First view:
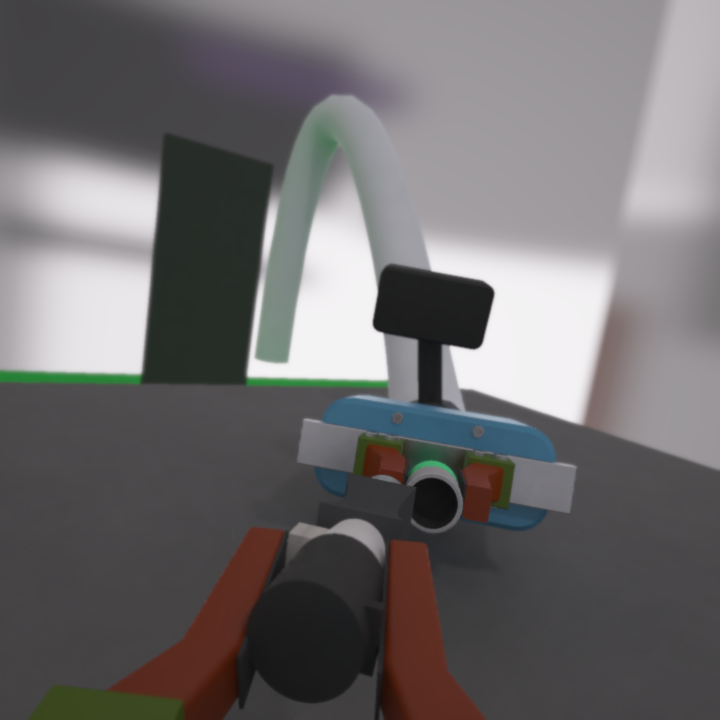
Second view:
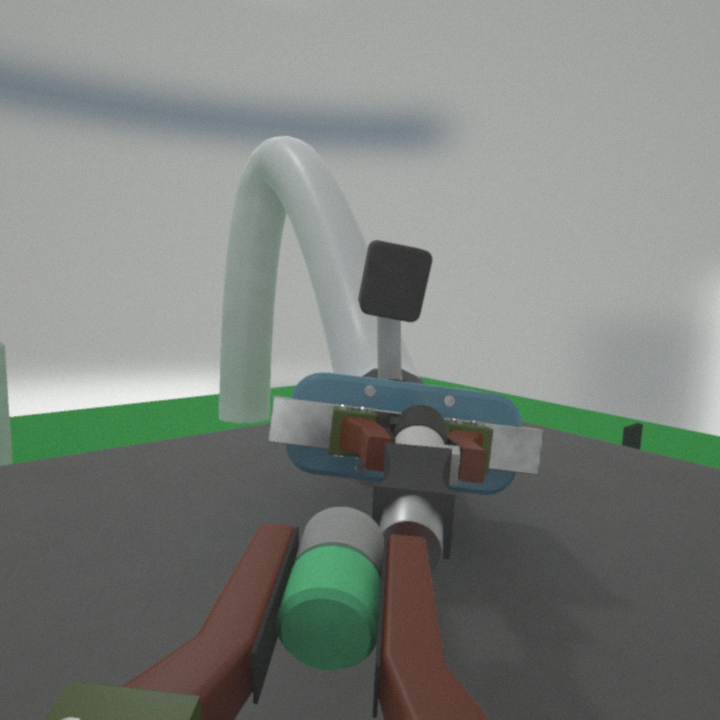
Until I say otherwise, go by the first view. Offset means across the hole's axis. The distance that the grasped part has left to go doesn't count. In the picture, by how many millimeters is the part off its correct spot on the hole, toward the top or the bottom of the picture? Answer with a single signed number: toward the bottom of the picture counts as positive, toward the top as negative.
-0.9 mm
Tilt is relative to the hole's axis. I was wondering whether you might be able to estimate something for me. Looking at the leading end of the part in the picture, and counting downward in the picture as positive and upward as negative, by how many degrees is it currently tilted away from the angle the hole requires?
-4°
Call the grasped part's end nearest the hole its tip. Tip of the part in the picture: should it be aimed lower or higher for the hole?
lower
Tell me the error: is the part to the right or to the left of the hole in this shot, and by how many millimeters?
To the left, 14.1 millimeters
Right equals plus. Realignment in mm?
14.1 mm
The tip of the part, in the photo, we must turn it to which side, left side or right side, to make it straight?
left
